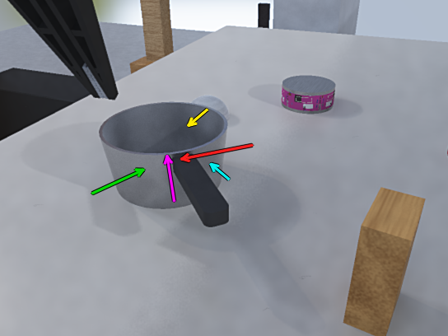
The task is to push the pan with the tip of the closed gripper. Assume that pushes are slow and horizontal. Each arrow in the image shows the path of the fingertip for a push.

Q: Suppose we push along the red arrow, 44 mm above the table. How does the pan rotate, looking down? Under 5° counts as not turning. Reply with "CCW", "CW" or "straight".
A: CW
